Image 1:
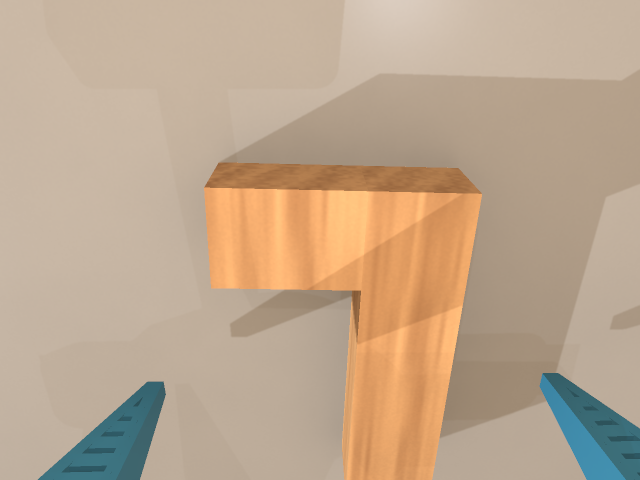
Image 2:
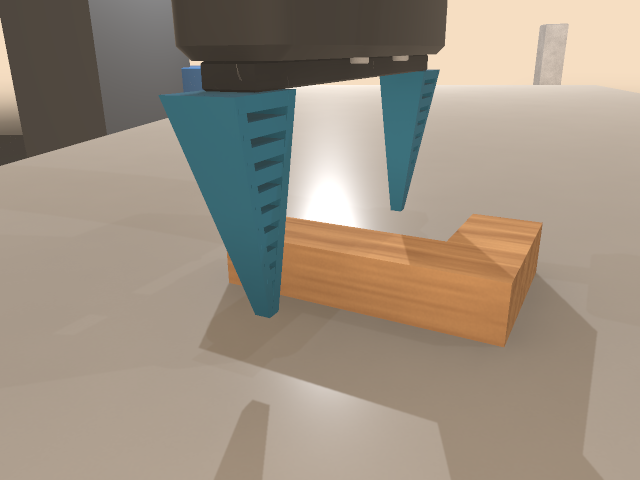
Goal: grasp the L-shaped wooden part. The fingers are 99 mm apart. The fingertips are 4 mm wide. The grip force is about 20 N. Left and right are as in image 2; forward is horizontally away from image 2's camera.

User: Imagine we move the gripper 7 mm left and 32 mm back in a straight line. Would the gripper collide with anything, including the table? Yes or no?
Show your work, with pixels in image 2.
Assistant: Path of the gripper's tip: (347, 248) to (328, 288)
Height above the table: 10 mm to 10 mm
Nothing is in the way.
Answer: No
